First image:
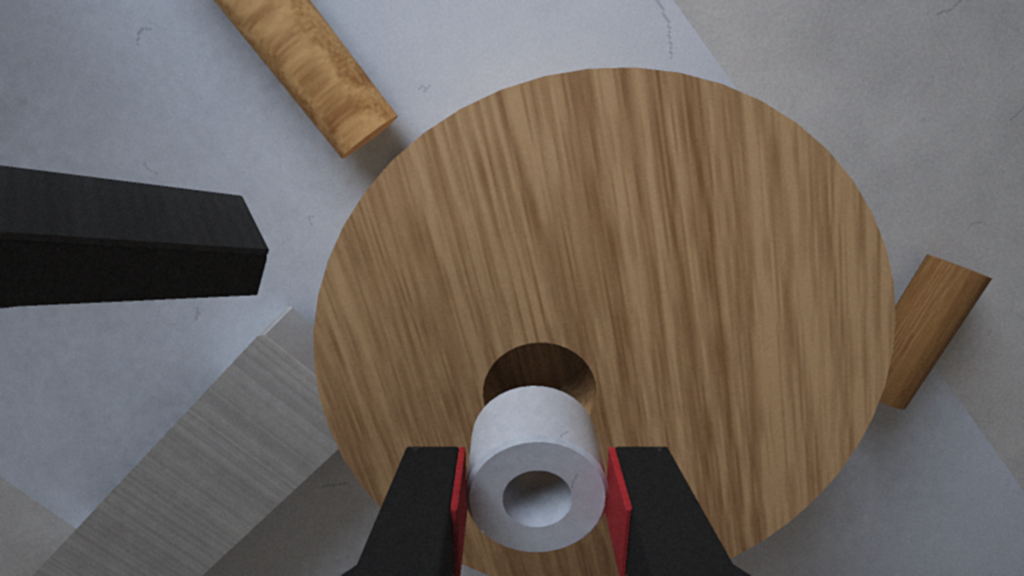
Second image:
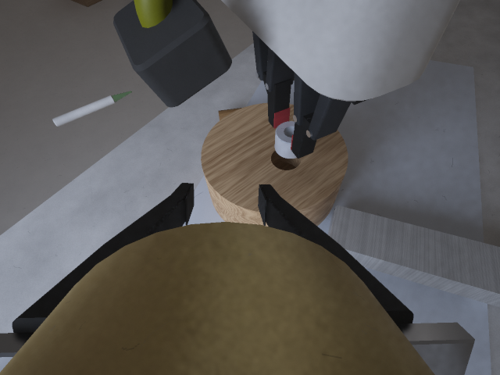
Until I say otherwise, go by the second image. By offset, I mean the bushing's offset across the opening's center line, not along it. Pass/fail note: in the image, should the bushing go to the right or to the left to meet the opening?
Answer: To the left
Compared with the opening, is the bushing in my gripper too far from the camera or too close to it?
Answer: It's too close to the camera.
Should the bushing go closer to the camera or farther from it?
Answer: Farther
